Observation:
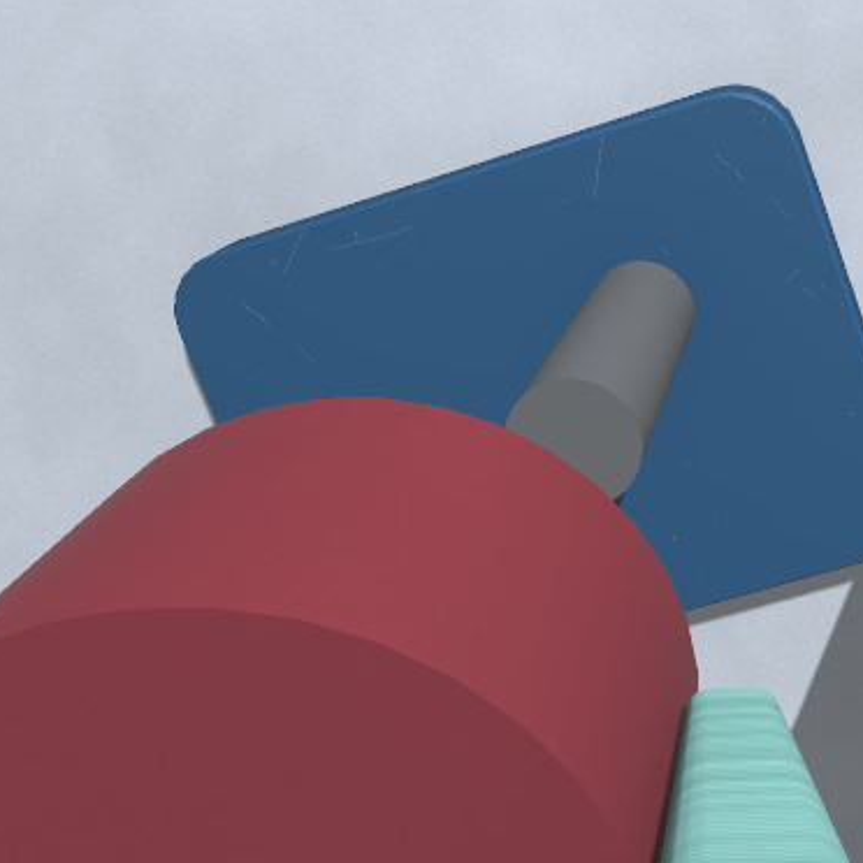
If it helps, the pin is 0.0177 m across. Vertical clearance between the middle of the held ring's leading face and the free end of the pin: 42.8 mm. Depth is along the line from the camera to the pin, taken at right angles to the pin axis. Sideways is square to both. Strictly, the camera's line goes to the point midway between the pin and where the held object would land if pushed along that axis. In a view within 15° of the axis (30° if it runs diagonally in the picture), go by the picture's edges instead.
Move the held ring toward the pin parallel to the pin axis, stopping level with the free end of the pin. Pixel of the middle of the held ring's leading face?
(552, 402)
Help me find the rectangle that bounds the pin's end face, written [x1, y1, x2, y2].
[503, 378, 642, 510]
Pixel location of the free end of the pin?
(572, 445)
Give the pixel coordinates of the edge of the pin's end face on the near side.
(605, 387)
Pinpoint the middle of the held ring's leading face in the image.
(374, 697)
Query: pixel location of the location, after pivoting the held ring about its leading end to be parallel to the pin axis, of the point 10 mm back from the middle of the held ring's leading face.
(296, 825)
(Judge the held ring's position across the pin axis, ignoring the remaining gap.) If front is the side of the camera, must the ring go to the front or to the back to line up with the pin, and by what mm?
To the back, 3.7 mm.
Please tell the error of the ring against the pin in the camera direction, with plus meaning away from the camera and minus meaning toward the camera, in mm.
-3.7 mm
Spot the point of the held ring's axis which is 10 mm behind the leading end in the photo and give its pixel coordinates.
(306, 828)
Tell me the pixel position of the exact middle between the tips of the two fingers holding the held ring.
(323, 782)
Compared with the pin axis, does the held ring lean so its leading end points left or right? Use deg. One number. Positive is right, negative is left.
-4
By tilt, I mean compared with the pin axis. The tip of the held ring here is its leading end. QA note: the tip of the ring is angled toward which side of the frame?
Left
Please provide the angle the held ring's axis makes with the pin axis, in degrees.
4
